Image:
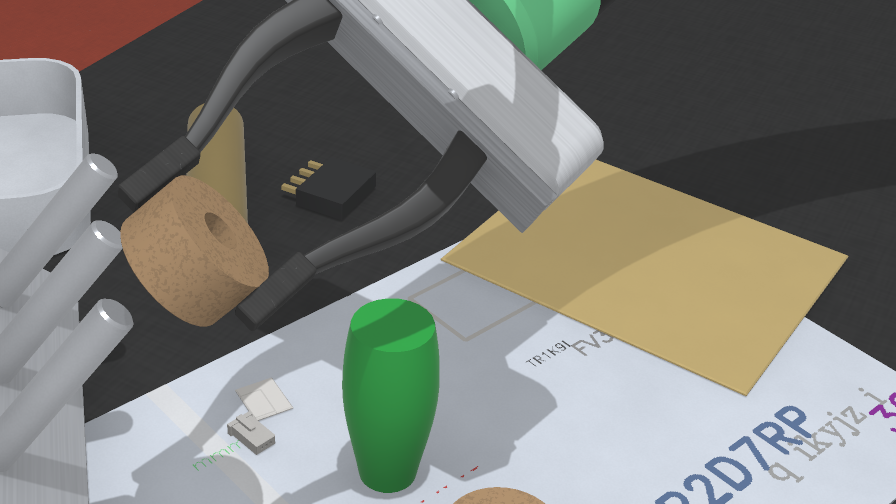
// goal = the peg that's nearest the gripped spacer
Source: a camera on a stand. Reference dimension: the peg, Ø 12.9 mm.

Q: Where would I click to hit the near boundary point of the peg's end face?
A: (111,318)
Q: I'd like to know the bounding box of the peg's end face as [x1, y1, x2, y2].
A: [101, 298, 132, 325]
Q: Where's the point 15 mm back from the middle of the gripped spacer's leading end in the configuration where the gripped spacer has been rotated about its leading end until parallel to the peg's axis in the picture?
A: (201,236)
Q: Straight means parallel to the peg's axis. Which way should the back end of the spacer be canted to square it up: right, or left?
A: It should be canted left.
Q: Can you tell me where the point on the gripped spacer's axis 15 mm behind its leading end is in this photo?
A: (207,241)
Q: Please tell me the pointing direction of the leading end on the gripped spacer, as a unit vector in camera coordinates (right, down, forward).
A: [-0.77, 0.58, 0.27]
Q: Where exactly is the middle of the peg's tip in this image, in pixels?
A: (117,312)
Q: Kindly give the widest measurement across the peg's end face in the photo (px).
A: 36
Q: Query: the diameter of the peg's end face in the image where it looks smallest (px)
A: 18
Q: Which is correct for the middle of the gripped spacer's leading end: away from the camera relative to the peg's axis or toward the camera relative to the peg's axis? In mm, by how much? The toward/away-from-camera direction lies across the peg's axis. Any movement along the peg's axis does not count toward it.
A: 1.1 mm toward
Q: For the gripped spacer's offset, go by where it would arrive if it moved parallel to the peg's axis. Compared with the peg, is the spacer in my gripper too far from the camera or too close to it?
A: It's too close to the camera.
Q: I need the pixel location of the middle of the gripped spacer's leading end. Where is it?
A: (170,271)
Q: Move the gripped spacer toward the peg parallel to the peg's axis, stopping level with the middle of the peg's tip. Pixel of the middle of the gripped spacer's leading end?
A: (126,322)
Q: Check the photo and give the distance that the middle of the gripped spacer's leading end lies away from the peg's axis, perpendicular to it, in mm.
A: 4.3
